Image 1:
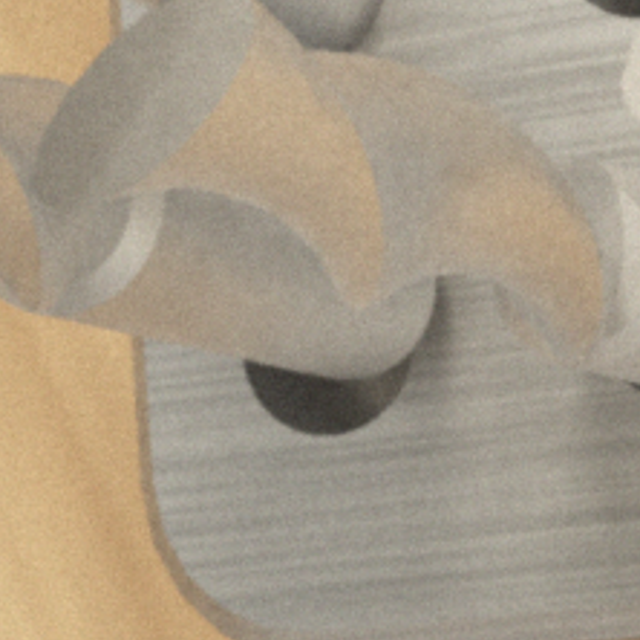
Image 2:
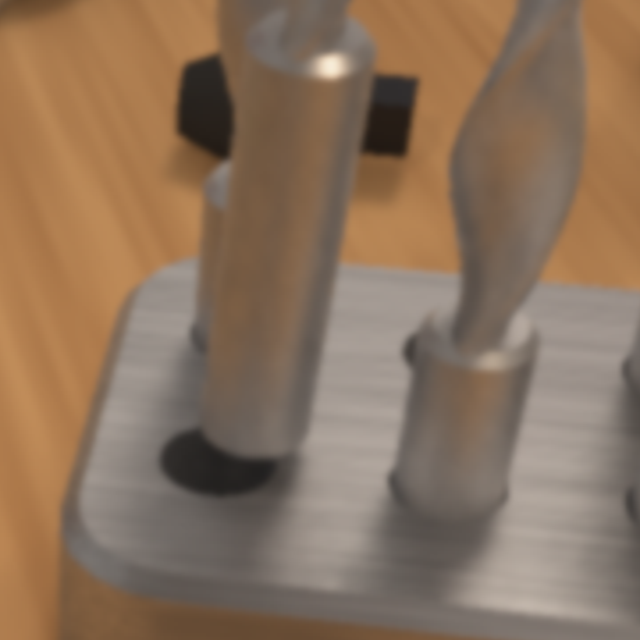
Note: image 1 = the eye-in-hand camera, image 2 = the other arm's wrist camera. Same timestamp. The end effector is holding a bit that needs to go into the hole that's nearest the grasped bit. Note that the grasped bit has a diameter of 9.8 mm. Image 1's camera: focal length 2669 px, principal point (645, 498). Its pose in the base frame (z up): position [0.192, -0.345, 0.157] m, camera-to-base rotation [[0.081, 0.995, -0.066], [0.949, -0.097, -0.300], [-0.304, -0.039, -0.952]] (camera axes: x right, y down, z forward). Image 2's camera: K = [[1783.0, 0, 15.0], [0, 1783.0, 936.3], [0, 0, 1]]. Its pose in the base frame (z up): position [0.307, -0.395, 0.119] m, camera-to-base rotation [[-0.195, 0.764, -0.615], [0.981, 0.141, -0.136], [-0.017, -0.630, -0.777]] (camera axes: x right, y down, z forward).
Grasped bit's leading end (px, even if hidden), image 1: (356, 291)
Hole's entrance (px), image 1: (327, 341)
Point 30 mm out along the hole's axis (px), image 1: (48, 278)
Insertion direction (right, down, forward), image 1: [0.30, 0.04, 0.95]
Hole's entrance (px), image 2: (217, 460)
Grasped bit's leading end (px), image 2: (252, 432)
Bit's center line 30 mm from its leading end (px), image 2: (302, 101)
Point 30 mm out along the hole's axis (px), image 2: (245, 132)
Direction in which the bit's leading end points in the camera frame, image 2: [-0.02, 0.62, 0.78]
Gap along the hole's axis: 1.7 mm
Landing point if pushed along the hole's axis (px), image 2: (250, 448)
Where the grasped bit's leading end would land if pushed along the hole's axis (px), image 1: (369, 295)
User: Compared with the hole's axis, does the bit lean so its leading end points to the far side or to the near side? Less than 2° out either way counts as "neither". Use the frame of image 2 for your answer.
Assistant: neither
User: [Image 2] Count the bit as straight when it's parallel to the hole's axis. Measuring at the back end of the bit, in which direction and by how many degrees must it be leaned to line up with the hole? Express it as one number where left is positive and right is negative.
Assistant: +2.4°
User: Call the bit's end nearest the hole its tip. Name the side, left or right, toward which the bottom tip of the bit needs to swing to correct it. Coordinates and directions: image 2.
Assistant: right
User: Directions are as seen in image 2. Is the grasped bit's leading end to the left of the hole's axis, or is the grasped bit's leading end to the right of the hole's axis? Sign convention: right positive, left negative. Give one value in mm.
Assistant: 2.9
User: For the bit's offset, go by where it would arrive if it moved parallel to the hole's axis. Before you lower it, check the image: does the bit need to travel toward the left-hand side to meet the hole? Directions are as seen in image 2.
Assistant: Yes
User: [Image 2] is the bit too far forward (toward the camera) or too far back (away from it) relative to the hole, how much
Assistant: too far back, 2.1 mm
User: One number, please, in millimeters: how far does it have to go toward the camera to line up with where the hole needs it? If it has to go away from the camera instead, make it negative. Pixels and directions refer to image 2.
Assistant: +2.1 mm
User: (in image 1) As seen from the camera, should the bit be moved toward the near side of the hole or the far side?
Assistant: far
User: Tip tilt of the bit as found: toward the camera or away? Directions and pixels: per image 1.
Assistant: As found, the tip is tilted 2.3° away from the camera.
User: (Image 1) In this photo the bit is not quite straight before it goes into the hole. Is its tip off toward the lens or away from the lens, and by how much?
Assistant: Away from the lens, 2.3°
